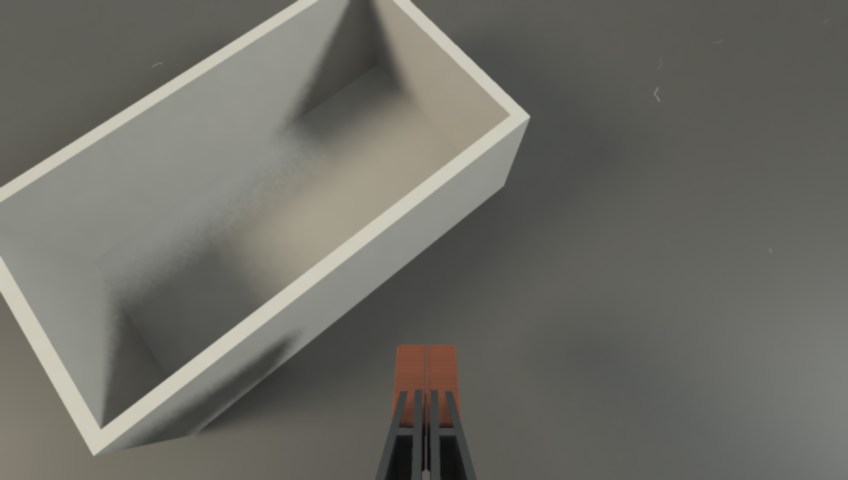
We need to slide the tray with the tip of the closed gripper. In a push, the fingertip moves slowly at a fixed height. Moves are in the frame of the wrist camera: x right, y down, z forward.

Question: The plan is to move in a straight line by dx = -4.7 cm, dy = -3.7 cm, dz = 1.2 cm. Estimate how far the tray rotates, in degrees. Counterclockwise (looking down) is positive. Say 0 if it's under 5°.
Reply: -14

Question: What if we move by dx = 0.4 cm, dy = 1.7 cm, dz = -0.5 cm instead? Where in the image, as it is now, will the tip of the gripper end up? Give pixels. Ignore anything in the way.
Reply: [443, 443]

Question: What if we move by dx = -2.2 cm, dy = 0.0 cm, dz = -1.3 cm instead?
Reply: [329, 382]

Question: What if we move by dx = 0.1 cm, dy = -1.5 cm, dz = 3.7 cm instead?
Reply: [427, 291]

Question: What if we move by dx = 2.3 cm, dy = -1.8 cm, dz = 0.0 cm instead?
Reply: [516, 296]

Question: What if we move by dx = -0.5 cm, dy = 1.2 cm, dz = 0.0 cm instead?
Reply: [405, 415]

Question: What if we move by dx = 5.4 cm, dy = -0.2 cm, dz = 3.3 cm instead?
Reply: [589, 334]

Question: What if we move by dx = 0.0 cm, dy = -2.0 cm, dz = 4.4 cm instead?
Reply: [425, 277]
